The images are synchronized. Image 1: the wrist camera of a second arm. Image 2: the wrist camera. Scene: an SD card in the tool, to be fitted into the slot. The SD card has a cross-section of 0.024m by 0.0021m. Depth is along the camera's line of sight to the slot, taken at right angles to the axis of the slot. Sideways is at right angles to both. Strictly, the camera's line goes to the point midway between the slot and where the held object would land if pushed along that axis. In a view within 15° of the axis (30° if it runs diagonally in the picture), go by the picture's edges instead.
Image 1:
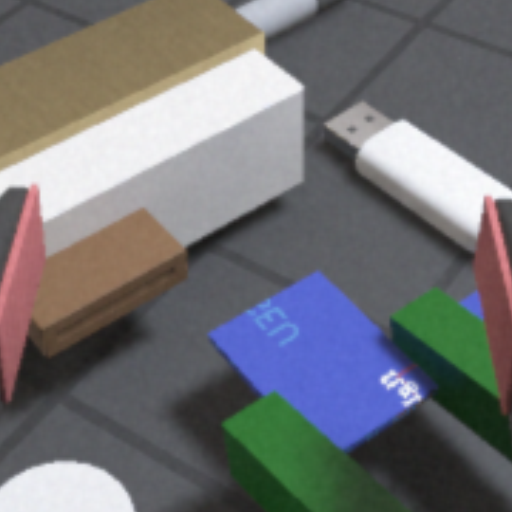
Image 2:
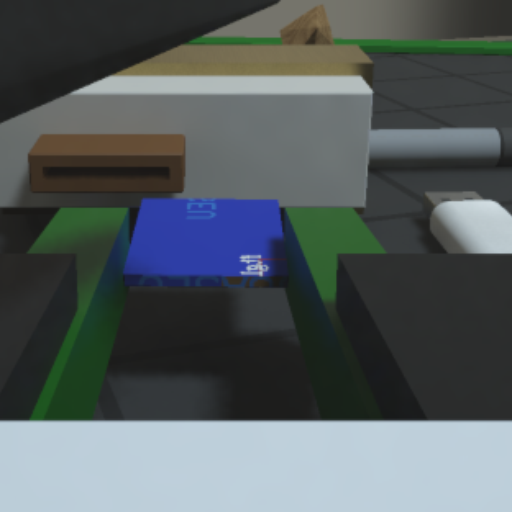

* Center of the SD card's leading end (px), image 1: [264, 304]
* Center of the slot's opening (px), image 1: [118, 303]
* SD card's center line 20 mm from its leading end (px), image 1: [335, 378]
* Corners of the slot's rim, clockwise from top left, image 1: [56, 332], [175, 265], [176, 275], [59, 342]
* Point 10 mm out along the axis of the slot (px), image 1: [149, 337]
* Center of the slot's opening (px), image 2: [106, 173]
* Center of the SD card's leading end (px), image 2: [210, 204]
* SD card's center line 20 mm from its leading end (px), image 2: [207, 248]
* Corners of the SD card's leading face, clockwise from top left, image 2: [142, 197], [278, 199], [277, 210], [143, 209]
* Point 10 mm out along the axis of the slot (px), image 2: [100, 189]
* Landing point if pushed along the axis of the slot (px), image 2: [209, 176]
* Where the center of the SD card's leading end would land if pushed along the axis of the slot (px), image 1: [211, 253]

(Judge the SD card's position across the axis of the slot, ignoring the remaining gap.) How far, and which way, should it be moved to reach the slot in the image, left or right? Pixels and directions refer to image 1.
18 mm left

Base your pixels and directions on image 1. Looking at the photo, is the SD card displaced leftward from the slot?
No

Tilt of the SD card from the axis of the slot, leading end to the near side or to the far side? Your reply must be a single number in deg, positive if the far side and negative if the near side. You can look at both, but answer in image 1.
0

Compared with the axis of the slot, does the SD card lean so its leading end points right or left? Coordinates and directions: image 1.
Right

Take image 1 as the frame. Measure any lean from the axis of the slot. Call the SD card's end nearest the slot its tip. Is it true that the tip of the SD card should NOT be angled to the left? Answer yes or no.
no

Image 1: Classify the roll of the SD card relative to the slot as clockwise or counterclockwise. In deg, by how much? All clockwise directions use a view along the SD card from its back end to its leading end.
0°

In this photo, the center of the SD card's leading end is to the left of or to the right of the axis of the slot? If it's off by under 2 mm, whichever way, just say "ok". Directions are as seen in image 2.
Right

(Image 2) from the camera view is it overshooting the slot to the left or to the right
to the right
